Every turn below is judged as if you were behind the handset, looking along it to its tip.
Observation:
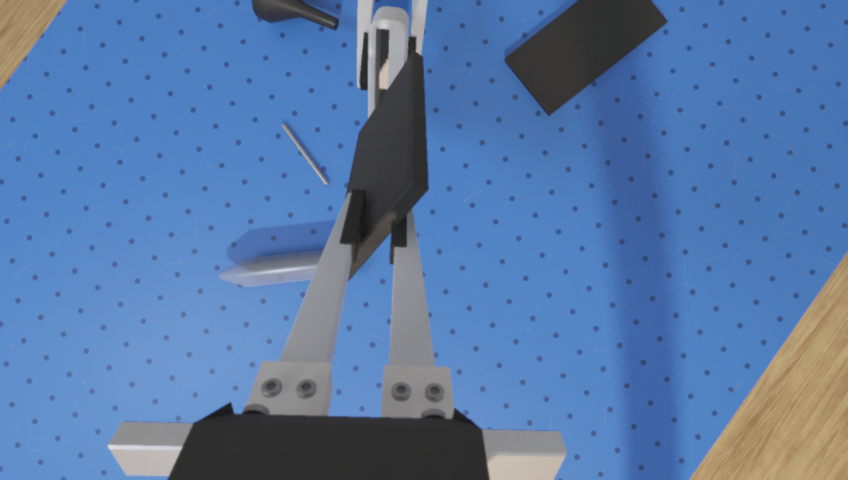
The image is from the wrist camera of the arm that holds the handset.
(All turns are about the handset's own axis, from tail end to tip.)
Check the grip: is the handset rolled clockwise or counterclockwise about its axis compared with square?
clockwise

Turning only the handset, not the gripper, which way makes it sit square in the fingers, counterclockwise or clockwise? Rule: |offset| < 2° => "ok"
counterclockwise
